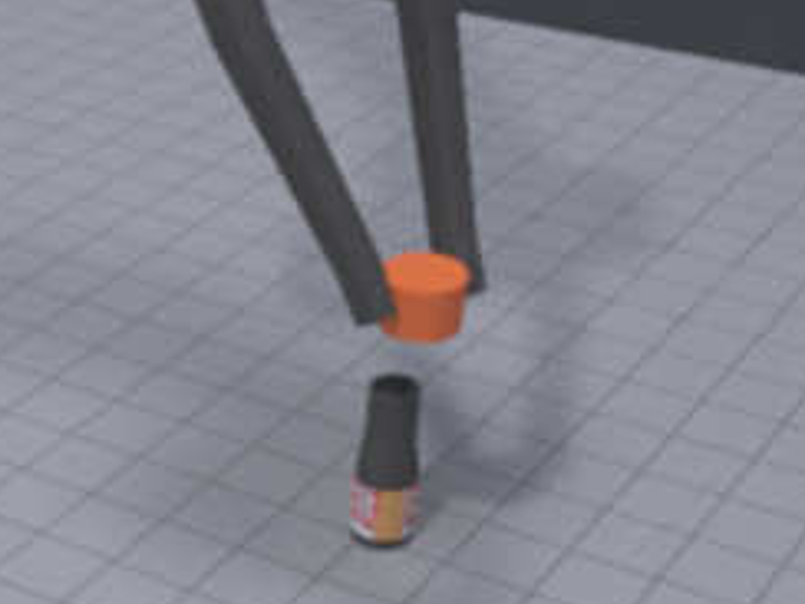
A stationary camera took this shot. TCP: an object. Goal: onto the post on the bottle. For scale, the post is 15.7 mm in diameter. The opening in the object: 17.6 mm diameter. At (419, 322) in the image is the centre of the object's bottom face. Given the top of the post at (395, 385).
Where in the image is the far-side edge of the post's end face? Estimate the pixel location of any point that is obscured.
(396, 373)
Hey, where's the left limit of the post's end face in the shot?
(368, 383)
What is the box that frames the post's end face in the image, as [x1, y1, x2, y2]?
[368, 372, 421, 398]
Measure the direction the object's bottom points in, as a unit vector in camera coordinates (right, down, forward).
[0.04, 0.80, 0.60]
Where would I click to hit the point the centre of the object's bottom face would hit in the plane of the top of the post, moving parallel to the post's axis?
(406, 442)
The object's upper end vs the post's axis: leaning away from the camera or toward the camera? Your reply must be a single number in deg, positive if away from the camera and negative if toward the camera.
-2.5
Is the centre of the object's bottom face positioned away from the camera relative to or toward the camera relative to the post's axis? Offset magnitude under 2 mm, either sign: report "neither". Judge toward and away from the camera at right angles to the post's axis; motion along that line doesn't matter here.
Toward
